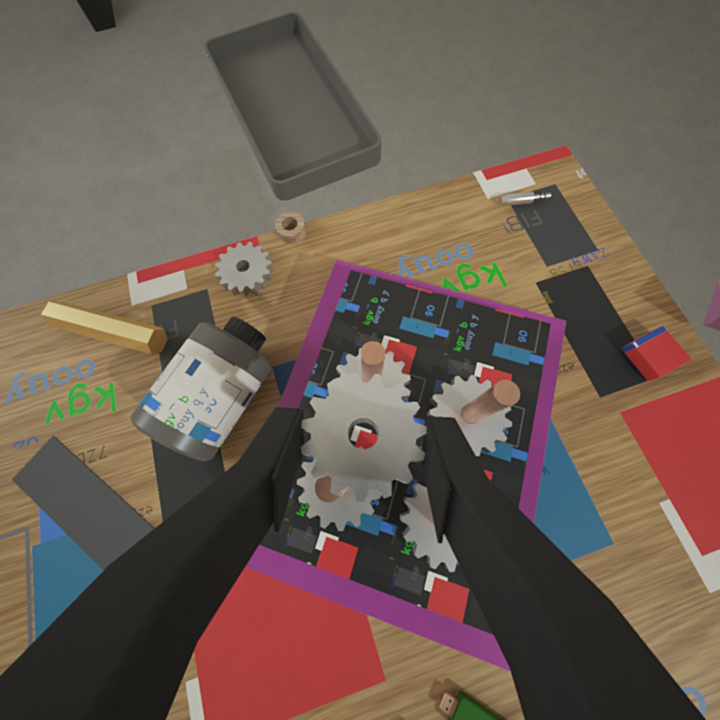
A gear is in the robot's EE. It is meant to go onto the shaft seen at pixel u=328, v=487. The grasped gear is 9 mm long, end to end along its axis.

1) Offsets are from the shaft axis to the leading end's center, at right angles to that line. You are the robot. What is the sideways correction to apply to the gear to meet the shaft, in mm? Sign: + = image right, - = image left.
-12 mm
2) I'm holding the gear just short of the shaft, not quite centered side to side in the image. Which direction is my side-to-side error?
Rightward.
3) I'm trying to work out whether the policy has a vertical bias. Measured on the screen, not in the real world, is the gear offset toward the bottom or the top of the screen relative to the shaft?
Top
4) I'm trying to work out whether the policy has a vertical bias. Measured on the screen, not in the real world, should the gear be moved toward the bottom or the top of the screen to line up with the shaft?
Bottom
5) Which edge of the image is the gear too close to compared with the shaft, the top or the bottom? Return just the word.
top
